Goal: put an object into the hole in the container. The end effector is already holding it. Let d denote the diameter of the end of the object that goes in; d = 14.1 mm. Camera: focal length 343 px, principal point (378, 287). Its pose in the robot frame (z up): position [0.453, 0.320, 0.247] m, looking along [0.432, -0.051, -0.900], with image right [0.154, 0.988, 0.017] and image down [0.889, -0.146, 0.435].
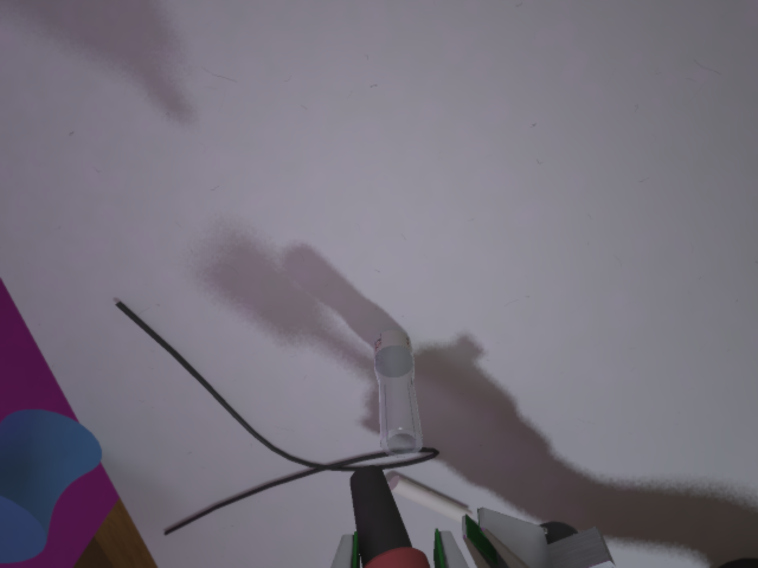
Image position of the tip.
(366, 477)
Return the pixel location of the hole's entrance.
(401, 443)
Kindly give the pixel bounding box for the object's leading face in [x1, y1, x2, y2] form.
[349, 465, 383, 489]
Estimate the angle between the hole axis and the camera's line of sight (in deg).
51°
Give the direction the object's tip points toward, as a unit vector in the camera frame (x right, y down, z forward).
[-0.27, -0.42, 0.87]
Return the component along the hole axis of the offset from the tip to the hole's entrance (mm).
44.2 mm
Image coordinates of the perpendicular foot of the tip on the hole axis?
(411, 543)
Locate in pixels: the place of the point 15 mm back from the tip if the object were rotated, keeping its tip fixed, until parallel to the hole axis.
(366, 526)
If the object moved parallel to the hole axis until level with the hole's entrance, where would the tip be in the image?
(367, 384)
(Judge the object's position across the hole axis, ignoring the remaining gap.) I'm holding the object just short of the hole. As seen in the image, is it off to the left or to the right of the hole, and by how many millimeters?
To the left, 14.5 mm
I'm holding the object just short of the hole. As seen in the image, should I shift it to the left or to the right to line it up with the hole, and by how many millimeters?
To the right, 14.5 mm
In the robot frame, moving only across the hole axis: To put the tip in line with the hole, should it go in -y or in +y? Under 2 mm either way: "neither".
+y
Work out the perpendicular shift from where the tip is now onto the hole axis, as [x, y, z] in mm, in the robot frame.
[40.0, 10.2, 0.0]
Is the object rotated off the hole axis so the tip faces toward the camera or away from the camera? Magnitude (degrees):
Toward, 1°
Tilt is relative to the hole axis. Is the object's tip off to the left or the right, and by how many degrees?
The left, 14°
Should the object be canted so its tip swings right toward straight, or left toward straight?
Right
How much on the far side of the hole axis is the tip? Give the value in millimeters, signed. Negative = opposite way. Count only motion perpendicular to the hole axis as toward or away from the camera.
-38.7
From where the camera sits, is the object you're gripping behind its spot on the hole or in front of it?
In front
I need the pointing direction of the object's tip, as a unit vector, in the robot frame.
[-0.04, -0.25, -0.97]
